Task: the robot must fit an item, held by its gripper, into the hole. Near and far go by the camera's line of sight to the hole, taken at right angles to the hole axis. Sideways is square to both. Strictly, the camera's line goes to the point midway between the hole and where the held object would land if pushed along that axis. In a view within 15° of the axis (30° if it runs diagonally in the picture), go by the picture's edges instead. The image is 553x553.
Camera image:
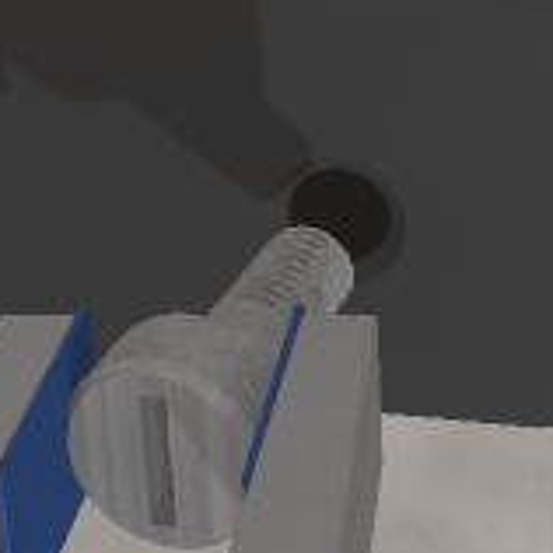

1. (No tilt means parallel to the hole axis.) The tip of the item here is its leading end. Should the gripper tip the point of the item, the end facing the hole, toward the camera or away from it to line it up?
Away from it

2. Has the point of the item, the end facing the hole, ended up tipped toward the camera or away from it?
Toward the camera

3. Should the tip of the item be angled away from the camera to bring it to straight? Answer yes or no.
yes

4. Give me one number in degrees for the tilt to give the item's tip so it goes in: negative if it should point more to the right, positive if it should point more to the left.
+7°

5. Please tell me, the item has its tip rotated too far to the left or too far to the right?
Too far to the right.

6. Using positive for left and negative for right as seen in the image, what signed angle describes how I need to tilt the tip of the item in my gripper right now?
7°
